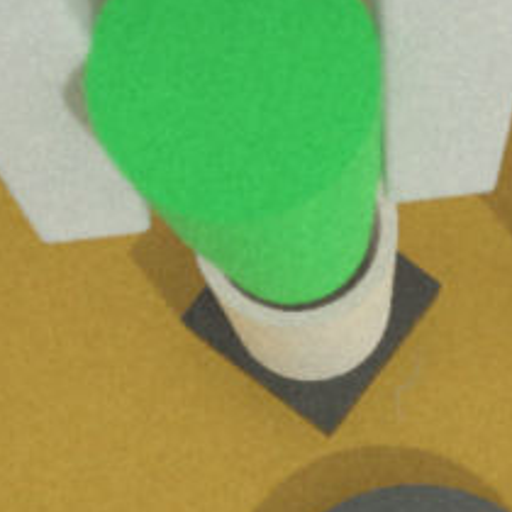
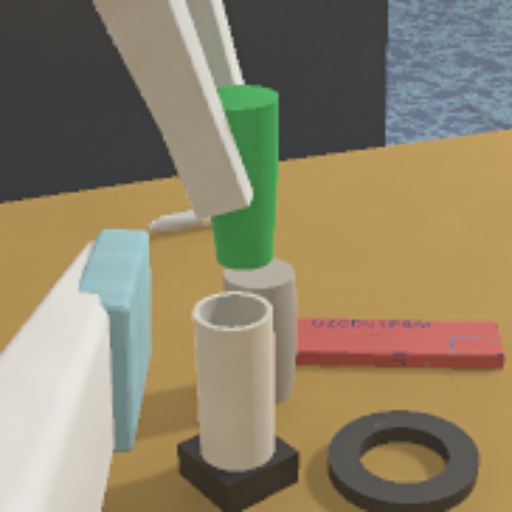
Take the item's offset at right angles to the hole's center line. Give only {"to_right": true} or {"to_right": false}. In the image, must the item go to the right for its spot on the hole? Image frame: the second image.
{"to_right": false}

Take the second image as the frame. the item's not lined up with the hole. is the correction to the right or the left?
to the left

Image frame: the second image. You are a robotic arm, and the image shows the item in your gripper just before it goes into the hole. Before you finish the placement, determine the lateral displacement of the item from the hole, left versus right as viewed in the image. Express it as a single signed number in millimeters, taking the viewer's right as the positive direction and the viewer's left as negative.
+3.7 mm

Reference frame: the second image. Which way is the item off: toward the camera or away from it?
Toward the camera, 0.6 mm.

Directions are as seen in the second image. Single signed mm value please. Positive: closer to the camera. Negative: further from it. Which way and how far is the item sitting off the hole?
0.6

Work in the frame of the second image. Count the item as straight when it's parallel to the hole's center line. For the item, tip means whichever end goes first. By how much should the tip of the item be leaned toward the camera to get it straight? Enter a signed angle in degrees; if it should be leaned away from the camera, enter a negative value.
2.1°

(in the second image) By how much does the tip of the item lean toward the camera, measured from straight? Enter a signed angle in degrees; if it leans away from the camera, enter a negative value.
-2.1°

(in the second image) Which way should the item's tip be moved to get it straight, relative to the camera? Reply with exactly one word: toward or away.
toward
